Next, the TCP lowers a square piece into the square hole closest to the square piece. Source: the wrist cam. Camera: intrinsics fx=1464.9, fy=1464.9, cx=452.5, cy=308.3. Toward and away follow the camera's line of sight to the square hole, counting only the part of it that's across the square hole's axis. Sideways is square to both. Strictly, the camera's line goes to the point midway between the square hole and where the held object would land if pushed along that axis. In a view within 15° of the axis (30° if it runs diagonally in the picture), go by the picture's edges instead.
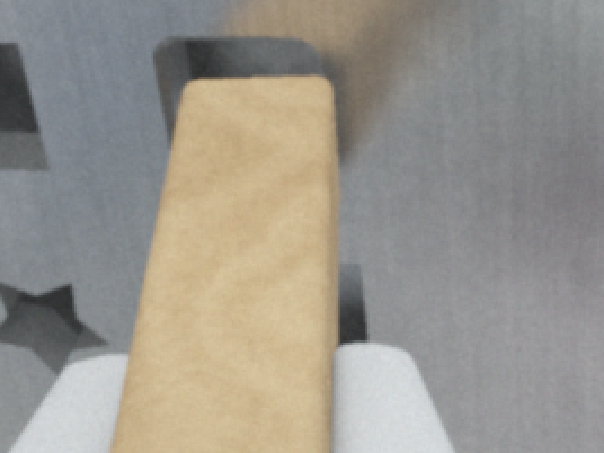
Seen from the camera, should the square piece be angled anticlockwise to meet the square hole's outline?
Yes
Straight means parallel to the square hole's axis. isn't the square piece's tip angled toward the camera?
no
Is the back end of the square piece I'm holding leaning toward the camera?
Yes.
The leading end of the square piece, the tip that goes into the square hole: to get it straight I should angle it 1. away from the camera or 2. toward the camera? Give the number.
2
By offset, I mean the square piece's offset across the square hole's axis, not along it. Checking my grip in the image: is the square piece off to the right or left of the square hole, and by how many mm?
Right, 2.7 mm
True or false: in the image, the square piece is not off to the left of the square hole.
True
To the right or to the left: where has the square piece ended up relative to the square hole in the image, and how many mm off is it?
To the right, 2.7 mm
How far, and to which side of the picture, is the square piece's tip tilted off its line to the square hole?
8° to the left
